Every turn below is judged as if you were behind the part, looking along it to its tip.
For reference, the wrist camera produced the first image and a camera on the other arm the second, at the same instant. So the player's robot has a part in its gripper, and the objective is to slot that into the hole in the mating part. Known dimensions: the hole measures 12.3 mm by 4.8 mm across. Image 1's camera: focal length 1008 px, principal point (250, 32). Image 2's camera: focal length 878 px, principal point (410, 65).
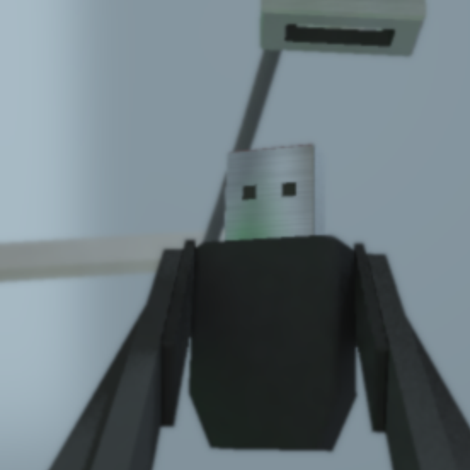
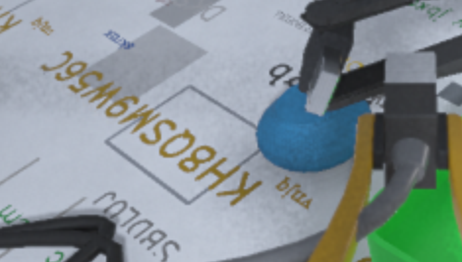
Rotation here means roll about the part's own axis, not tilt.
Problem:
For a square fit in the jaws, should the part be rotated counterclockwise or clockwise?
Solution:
Clockwise
